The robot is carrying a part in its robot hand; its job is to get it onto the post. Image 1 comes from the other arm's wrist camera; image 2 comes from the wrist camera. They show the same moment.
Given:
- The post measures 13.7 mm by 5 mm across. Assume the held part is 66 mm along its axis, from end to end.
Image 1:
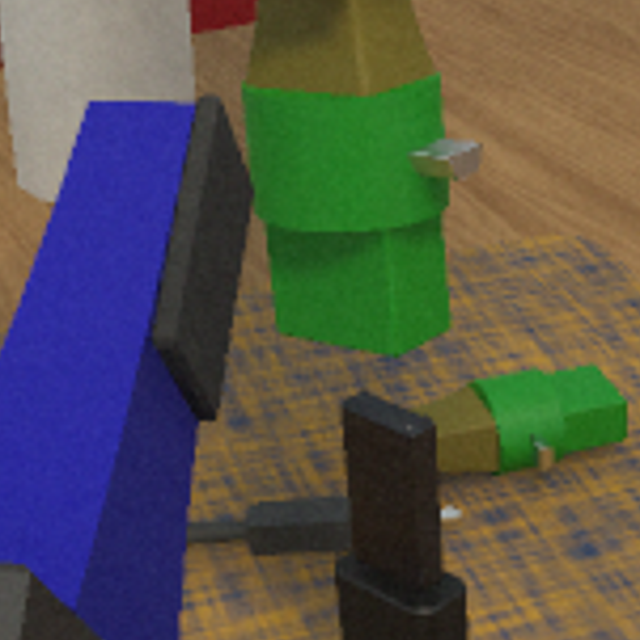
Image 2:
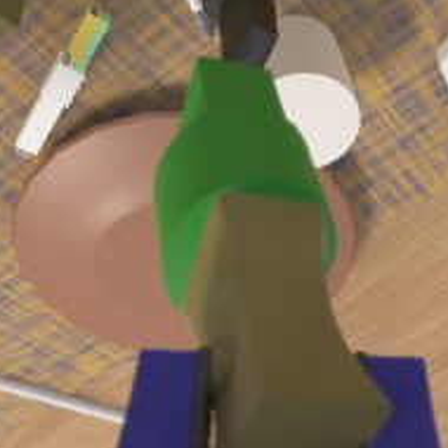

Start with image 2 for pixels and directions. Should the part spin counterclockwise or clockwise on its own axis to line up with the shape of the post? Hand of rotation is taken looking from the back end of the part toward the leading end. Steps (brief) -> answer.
Across its leading end, its midline runs from [181, 114] to [254, 128]
Matched to the post, that would run from [182, 110] to [252, 131]
So it's rolled about 6° counterclockwise
Final answer: clockwise
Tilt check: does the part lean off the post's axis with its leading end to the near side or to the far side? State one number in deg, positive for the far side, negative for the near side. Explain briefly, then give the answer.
If it were straight, the part would be seen about 37° from end-on
It's seen about 33° from end-on
Its back end leans 37 - 33 = 4° to the near side, so its leading end points to the far side
Final answer: +4
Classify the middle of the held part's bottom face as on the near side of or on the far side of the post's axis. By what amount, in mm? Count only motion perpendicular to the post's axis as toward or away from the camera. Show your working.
Image 2: leading end at [218, 121], post at [249, 69]
Image 1: leading end at [363, 331], post at [386, 406]
Let g be the gap along the axis, d the offset away from image 2's camera, and s the offset to the right in image 2
s ≈ -5.6 mm
In image 2 it looks 7.6 mm out along the axis: 0.56 g + 0.83 d + 0.03 s = 7.6
In image 1 it looks 10.0 mm out along the axis: 0.86 g - 0.18 d + 0.47 s = 10.0
Solving: g = 14.6 mm, d = -0.5 mm
Final answer: near side, 0.5 mm
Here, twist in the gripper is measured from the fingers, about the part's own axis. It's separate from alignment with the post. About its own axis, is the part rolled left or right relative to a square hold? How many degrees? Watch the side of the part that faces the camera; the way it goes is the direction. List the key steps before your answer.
Across its leading end, its midline runs from [181, 114] to [254, 128]
Square in the fingers, that would run from [180, 124] to [255, 118]
So it's rolled about 17° right
Final answer: right, 17°
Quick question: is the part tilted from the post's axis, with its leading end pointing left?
yes
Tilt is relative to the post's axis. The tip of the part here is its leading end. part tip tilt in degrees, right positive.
-7
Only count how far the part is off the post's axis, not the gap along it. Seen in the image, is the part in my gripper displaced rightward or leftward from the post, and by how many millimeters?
Leftward, 5.6 mm
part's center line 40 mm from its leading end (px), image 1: [335, 31]
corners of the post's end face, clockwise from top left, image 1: [343, 397], [364, 386], [431, 415], [410, 427]
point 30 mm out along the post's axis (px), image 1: [375, 207]
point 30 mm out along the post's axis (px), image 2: [257, 188]
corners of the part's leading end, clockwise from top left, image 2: [196, 53], [273, 69], [236, 180], [167, 169]
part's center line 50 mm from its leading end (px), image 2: [270, 351]
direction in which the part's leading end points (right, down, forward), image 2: [-0.18, -0.73, 0.66]
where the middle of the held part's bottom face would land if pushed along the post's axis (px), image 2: [216, 67]
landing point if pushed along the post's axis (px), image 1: [370, 426]
